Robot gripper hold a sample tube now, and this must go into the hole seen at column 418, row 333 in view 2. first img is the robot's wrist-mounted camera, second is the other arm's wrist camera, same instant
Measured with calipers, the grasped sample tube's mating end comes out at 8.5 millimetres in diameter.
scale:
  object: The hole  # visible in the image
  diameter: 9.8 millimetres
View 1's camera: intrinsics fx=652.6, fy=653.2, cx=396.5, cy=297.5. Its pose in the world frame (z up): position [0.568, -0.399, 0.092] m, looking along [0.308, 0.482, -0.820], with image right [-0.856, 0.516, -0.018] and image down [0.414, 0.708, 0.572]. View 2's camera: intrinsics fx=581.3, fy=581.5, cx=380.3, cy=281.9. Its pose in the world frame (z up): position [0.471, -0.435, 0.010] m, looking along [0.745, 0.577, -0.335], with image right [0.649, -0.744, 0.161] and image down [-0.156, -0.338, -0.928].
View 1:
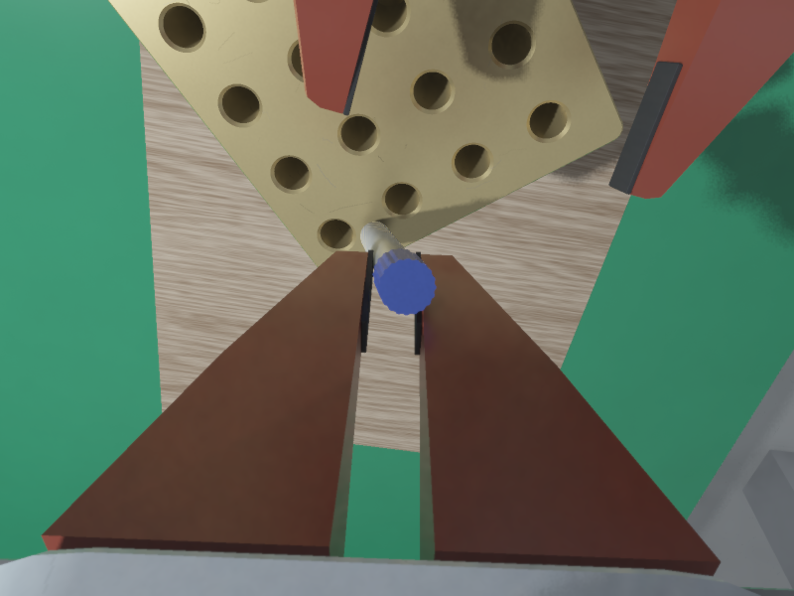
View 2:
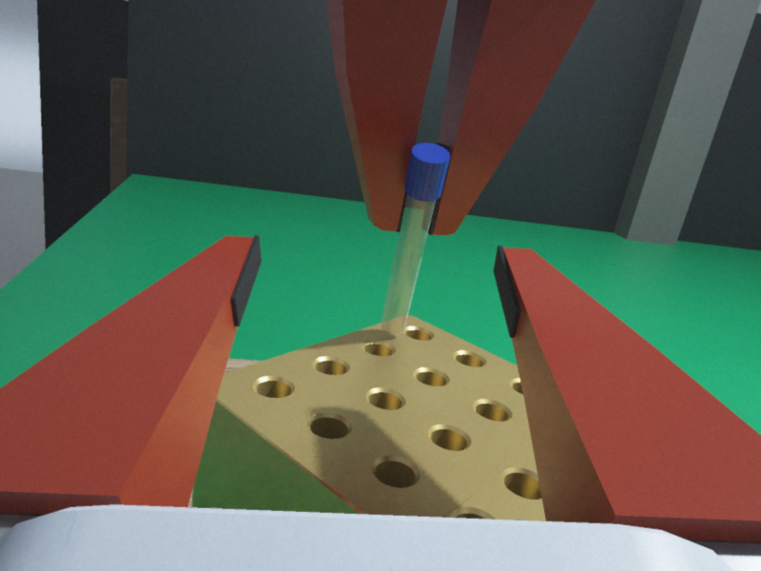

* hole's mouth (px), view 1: (336, 235)
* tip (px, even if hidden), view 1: (374, 235)
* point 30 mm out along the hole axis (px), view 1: (325, 293)
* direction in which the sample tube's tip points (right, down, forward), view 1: [-0.12, -0.23, 0.97]
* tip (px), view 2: (392, 327)
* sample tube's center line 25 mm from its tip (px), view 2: (403, 275)
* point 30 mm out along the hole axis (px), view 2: (434, 255)
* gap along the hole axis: 3.1 mm
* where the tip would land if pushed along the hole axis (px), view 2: (391, 335)
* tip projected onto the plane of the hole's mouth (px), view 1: (375, 230)
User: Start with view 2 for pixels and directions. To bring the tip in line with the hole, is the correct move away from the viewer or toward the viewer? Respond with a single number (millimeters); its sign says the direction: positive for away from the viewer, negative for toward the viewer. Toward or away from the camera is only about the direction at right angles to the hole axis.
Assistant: 6.5
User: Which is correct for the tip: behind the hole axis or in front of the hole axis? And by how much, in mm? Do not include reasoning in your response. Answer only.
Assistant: 6.5 mm in front
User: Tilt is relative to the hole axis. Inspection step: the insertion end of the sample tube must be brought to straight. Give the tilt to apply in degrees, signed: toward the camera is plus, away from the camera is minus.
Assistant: 23°
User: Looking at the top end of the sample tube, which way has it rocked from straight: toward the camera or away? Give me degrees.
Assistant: Toward the camera, 23°
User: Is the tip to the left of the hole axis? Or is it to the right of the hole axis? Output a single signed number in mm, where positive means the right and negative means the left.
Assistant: -9.6
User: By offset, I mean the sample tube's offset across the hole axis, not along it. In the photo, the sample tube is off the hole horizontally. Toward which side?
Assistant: The left side
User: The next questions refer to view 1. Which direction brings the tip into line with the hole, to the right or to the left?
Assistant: left
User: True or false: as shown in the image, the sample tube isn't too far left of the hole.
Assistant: True
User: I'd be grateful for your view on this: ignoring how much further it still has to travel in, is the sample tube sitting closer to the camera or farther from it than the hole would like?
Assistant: closer
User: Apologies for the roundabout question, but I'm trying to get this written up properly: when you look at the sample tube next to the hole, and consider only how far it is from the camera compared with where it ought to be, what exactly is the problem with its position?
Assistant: It's too close to the camera
